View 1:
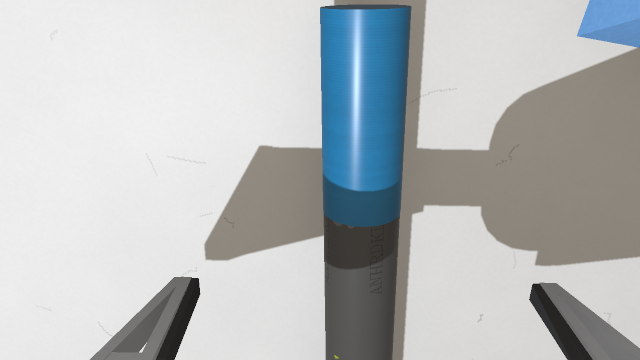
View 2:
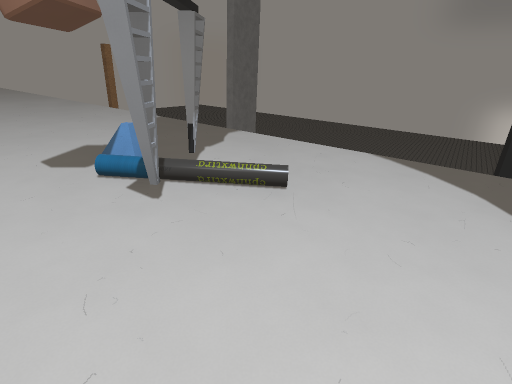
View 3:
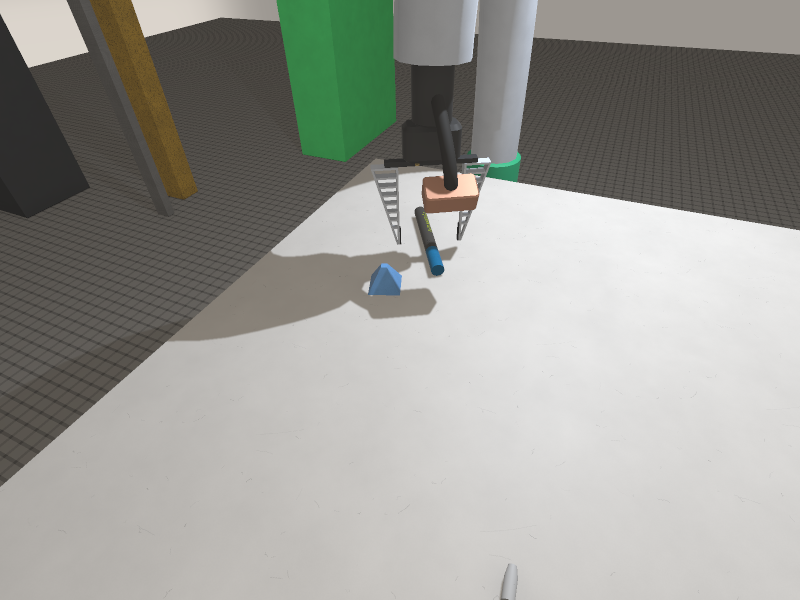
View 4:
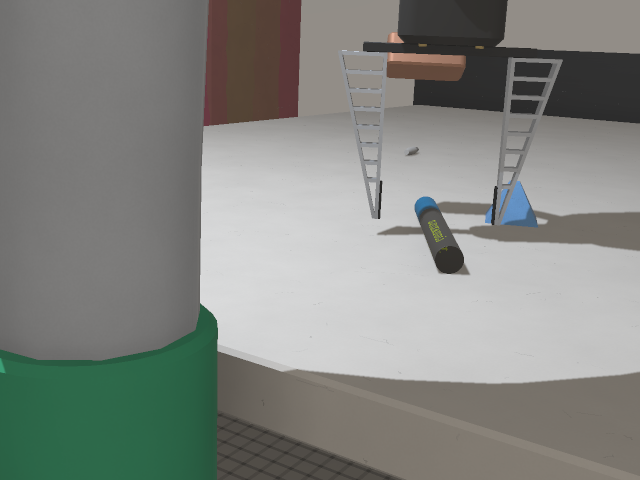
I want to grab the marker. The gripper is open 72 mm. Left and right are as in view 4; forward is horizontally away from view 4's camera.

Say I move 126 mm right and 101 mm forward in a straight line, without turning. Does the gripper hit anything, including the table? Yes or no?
Yes
